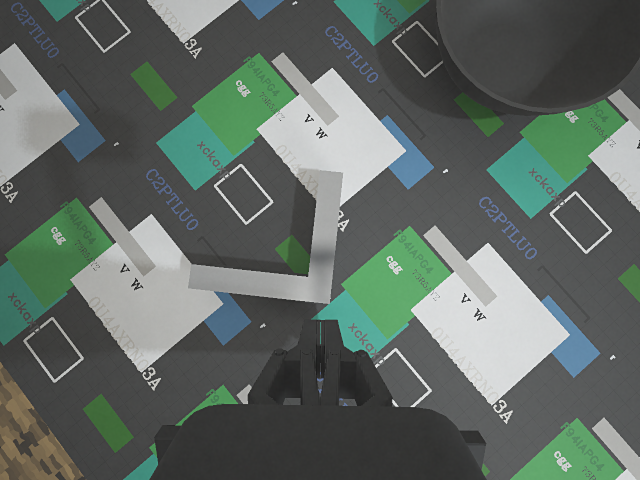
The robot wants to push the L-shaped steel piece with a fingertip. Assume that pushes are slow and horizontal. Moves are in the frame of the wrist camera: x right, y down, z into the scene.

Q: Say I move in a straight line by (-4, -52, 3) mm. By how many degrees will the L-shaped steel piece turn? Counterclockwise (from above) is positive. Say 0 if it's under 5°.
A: 26
